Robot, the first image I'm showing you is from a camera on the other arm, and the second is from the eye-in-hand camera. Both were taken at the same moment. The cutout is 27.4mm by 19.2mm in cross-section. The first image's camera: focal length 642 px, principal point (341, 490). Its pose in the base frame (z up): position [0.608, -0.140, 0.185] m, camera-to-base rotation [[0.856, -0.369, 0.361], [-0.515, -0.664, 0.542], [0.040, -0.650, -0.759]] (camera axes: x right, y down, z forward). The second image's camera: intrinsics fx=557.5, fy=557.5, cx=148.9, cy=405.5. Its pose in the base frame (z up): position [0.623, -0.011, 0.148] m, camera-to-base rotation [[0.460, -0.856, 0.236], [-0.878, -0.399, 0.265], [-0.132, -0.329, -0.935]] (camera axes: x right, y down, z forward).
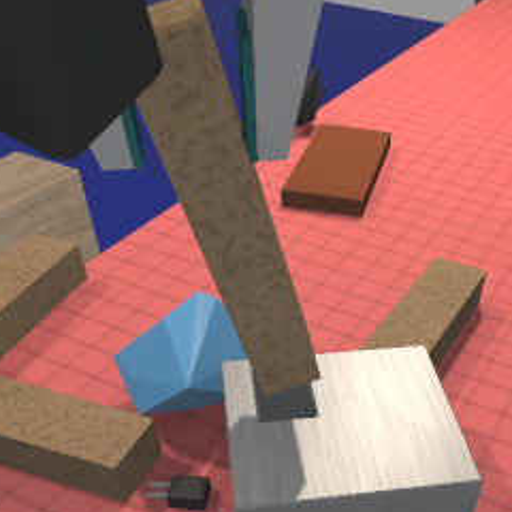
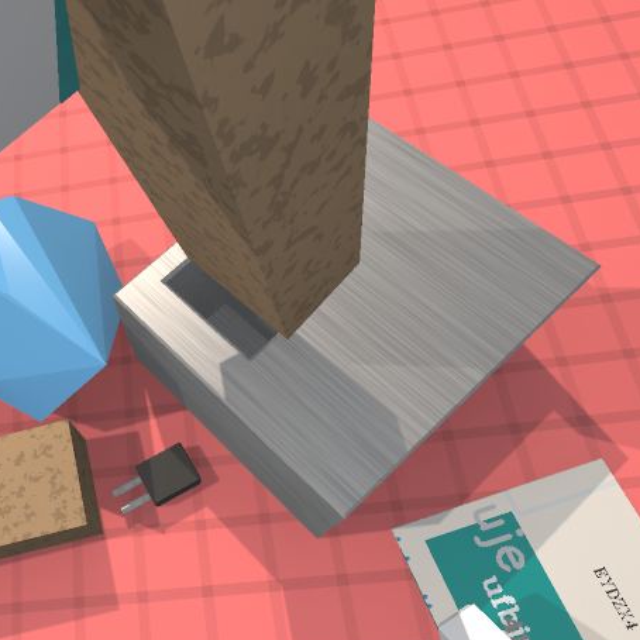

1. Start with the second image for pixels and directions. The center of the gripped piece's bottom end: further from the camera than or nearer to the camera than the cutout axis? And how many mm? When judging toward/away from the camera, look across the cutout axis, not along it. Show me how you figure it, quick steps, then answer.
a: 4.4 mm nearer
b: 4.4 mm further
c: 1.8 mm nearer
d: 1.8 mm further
The second image: leading end at (268, 259), cutout at (236, 290)
The first image: leading end at (286, 361), cutout at (283, 391)
Let g be the gap along the axis, d the offset away from the second image's camera, and s the offset to the right in the second image
s ≈ 6.0 mm
In the second image it looks 5.7 mm out along the axis: 0.51 g + 0.86 d - 0.04 s = 5.7
In the first image it looks 9.7 mm out along the axis: 0.76 g + 0.48 d - 0.44 s = 9.7
Solving: g = 19.0 mm, d = -4.4 mm
Answer: a
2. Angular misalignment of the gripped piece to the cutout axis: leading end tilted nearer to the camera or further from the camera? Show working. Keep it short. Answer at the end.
If it were straight, the gripped piece would be seen about 34° from end-on
It's seen about 24° from end-on
Its tail end leans 34 - 24 = 10° nearer to the camera, so its leading end points further from the camera
Answer: further
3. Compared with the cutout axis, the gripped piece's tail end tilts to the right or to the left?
left
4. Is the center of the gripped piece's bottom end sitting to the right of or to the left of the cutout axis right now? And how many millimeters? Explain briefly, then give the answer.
Leading end at (268, 259), cutout at (236, 290)
Gap along the axis ≈ 19.1 mm
Pushed straight in, it lands at (262, 309)
Its miss has a component of 27.2 px to the right
Scale that way ≈ 4.53 px/mm
Offset = 27.2 / 4.53 = 6.0 mm
Answer: 6.0 mm right
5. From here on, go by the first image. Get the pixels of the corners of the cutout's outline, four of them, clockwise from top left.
(252, 369), (305, 364), (316, 415), (259, 421)
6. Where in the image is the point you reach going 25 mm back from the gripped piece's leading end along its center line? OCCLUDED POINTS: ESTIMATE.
(262, 295)
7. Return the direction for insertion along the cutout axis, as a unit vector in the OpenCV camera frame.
[-0.04, 0.65, 0.76]
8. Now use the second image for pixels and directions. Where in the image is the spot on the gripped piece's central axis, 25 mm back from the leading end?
(246, 192)
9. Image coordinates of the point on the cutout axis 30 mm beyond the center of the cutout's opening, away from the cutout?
(239, 201)
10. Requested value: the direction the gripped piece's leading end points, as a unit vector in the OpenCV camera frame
[0.33, 0.15, 0.93]
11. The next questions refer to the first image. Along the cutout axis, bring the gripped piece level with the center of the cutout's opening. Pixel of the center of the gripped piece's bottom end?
(288, 405)
